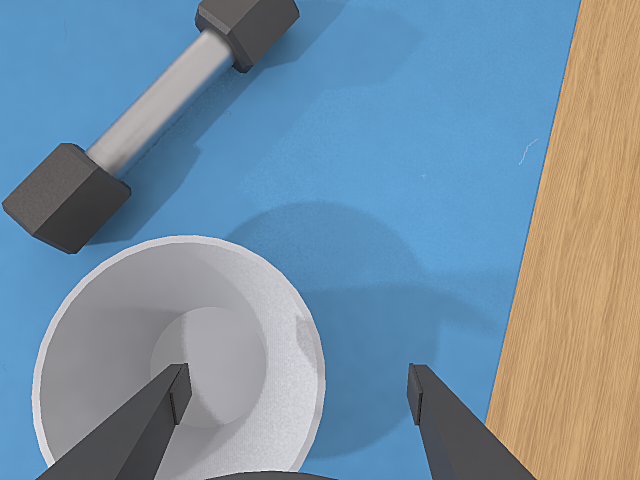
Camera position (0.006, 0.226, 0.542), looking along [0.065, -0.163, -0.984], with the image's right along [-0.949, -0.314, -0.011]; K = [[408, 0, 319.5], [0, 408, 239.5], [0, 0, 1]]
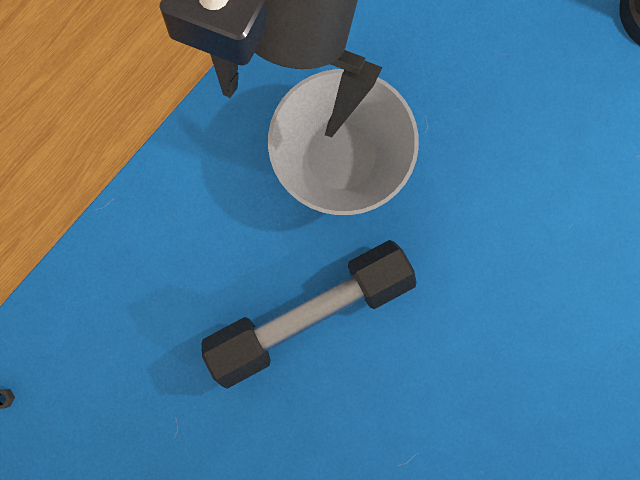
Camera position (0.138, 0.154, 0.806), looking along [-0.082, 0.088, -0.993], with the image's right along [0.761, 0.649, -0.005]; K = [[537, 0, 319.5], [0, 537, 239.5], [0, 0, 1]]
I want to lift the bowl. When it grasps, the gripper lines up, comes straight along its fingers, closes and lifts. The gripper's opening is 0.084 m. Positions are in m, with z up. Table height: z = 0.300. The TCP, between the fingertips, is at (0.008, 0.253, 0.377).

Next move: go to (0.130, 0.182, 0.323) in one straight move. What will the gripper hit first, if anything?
The bowl
